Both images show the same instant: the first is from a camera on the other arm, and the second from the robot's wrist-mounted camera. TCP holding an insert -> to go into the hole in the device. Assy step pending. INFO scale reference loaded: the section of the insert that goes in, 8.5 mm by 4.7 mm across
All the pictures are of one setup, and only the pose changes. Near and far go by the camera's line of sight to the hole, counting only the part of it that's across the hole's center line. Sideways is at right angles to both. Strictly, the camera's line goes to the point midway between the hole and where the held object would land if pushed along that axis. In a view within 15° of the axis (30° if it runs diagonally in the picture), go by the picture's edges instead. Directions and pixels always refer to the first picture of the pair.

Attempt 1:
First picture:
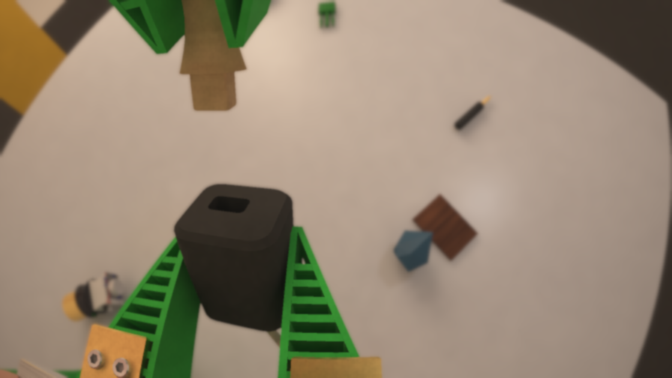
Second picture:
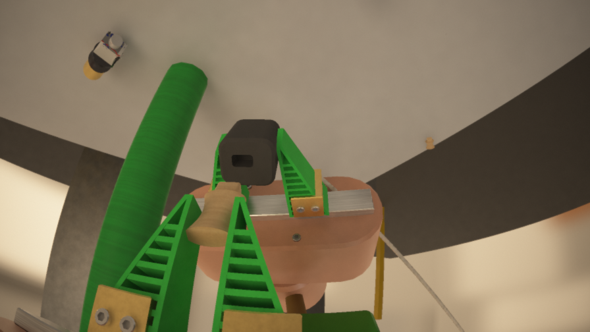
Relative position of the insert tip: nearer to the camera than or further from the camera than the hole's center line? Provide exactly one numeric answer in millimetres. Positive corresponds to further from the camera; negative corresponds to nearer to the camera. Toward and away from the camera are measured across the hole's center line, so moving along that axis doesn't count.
0
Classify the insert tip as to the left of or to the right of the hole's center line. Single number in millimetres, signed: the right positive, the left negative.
0
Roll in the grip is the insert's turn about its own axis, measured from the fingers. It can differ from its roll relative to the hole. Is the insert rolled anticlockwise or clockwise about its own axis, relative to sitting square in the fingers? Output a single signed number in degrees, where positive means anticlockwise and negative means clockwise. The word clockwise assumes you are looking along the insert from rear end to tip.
0
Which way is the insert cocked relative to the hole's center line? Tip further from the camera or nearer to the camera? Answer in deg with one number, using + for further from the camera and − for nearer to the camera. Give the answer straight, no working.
0
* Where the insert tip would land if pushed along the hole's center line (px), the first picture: [228, 204]
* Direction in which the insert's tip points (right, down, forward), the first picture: [-0.04, 0.85, 0.52]
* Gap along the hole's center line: 24 mm

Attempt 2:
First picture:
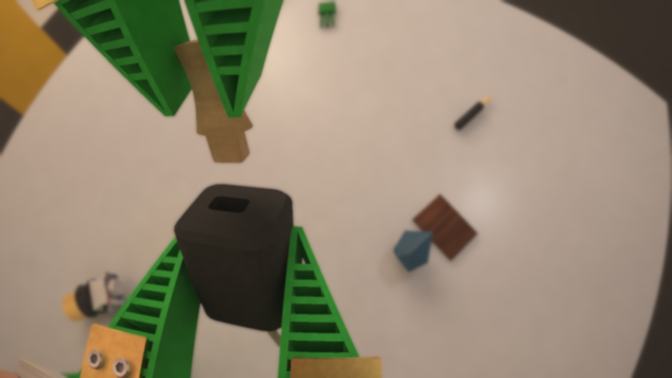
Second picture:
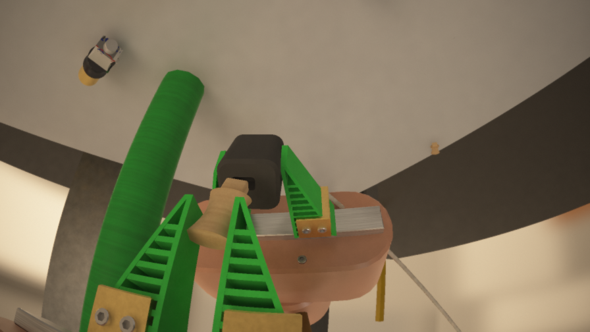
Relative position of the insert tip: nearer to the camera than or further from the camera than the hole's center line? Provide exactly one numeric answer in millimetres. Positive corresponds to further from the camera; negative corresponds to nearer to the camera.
4
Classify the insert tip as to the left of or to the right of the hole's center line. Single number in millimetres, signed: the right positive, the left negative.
2
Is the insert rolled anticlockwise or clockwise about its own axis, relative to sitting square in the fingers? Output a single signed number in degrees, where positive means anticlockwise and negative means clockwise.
-4
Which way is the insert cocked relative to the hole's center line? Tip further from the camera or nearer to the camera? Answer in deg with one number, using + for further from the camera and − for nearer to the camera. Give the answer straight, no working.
2
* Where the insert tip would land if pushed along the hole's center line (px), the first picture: [236, 193]
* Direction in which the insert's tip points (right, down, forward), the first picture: [0.09, 0.80, 0.59]
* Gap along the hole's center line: 10 mm
